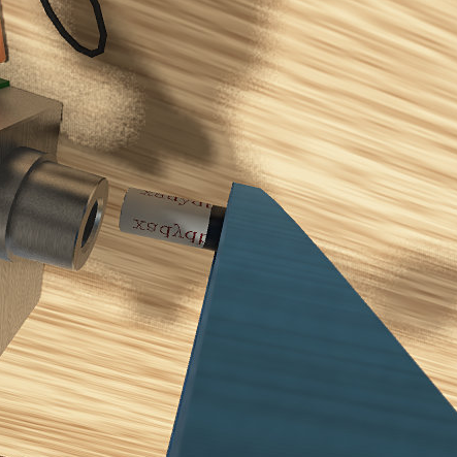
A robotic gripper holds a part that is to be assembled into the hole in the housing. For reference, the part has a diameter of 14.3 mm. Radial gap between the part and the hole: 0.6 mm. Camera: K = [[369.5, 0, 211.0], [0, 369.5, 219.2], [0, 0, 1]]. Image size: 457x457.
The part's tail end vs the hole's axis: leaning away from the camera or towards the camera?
Towards

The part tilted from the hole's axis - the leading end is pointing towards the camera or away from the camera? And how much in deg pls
Away, 3.1 degrees
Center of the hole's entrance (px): (92, 224)

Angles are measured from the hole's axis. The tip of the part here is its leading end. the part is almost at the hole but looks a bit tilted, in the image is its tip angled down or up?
its tip is angled down.

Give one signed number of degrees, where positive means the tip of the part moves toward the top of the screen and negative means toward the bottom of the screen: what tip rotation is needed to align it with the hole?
4.5

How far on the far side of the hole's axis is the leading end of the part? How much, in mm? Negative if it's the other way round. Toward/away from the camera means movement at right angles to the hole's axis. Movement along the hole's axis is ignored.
2.8

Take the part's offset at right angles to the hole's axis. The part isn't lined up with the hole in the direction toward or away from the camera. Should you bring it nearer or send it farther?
Nearer
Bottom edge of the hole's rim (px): (84, 249)
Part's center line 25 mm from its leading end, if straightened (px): (202, 232)
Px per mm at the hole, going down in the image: 3.4
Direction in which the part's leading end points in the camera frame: [-0.98, -0.21, -0.05]
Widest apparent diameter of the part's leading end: 46 px
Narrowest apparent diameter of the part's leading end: 8 px
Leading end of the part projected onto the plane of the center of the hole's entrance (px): (101, 202)
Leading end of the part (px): (125, 209)
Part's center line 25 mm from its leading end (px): (203, 225)
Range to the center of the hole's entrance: 11.6 cm
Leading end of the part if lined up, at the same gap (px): (116, 231)
